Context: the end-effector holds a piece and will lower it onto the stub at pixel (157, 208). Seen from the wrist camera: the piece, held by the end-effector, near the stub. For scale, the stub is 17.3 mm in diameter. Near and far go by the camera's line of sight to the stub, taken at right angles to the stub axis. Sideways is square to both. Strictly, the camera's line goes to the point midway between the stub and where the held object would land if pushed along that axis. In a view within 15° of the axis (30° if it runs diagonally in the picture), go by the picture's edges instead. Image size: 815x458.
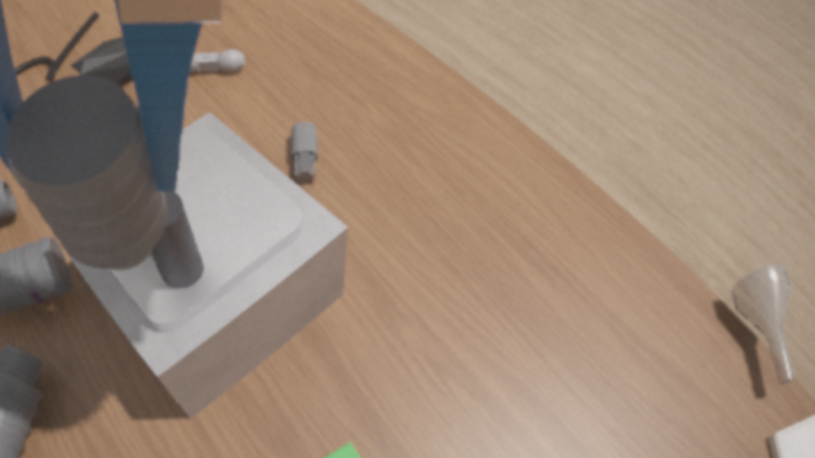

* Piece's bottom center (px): (121, 237)
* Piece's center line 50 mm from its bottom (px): (76, 142)
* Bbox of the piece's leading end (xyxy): [87, 206, 156, 270]
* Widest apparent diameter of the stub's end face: 52 px
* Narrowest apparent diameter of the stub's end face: 40 px
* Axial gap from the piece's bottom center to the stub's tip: 10.8 mm
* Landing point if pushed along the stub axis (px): (131, 256)
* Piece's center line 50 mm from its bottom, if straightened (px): (63, 120)
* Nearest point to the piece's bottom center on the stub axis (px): (149, 188)
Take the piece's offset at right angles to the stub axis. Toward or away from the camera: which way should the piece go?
Away from the camera
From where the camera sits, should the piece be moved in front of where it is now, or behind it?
behind
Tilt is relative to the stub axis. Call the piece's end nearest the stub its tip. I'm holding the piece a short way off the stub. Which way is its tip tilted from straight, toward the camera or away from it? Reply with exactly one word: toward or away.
away
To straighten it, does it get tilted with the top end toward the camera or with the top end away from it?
Top away
